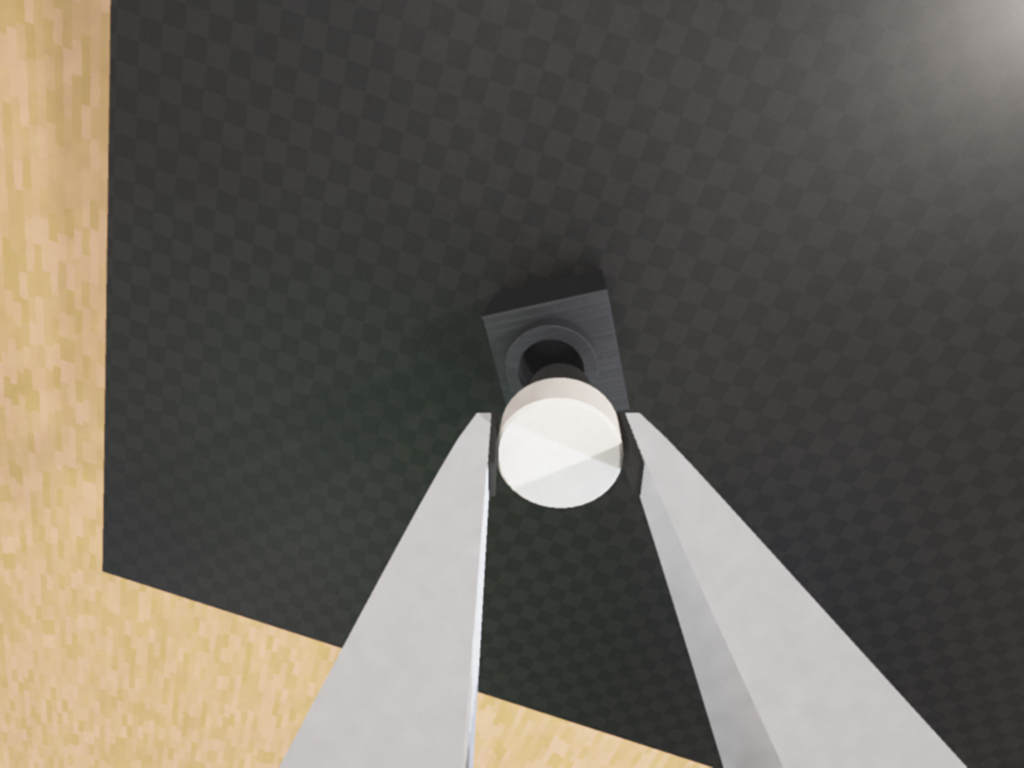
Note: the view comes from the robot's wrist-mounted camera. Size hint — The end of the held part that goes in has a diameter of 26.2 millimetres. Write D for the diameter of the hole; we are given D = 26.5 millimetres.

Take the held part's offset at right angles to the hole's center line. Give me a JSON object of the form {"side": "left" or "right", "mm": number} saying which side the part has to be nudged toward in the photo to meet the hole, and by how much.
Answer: {"side": "left", "mm": 4.2}
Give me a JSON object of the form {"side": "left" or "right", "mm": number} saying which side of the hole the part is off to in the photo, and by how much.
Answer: {"side": "right", "mm": 4.2}
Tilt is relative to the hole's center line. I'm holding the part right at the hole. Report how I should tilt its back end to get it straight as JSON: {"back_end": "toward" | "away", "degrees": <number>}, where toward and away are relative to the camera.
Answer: {"back_end": "toward", "degrees": 2}
